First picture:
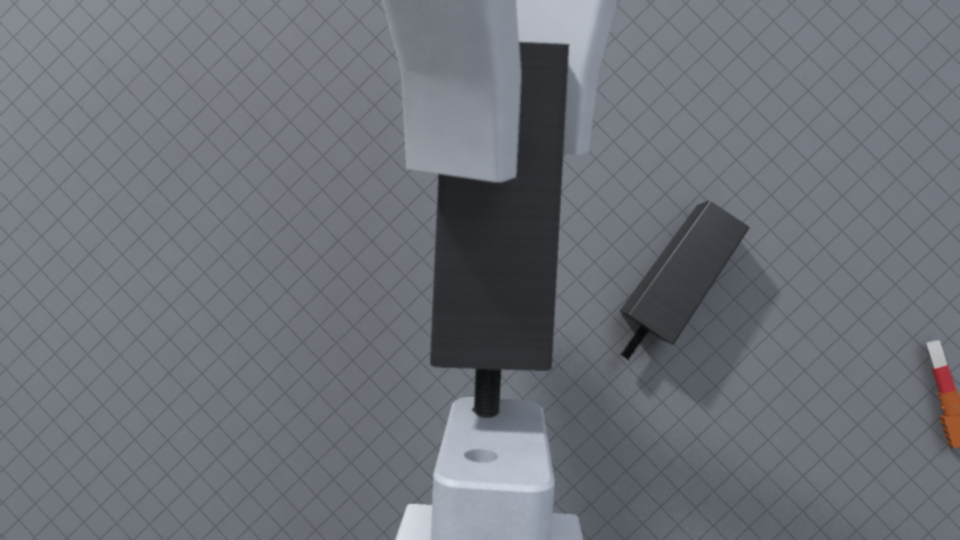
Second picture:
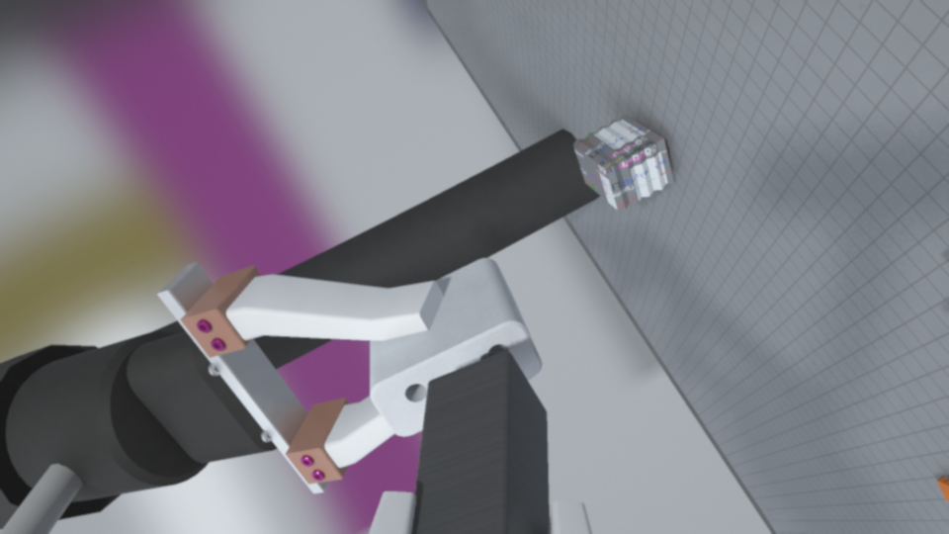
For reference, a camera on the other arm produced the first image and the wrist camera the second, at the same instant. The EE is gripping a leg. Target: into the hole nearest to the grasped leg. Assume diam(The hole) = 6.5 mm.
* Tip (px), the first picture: (486, 411)
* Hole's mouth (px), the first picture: (485, 410)
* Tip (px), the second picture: (489, 360)
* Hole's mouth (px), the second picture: (498, 353)
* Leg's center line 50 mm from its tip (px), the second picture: (483, 494)
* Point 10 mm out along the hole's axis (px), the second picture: (505, 372)
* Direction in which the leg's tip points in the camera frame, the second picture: [0.05, -0.49, 0.87]
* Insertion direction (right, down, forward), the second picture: [-0.14, -0.41, 0.90]
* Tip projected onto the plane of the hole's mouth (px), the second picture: (489, 358)
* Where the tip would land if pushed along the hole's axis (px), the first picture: (486, 414)

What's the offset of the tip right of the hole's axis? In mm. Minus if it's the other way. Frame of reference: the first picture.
0.2

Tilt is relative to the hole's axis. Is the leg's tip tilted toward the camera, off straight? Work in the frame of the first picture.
No.

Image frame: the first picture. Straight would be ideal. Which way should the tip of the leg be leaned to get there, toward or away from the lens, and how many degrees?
Toward the lens, 12°

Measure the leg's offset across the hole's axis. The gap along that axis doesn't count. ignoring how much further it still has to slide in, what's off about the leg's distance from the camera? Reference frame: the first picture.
it's too close

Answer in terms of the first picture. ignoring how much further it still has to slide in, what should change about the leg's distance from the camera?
make it farther
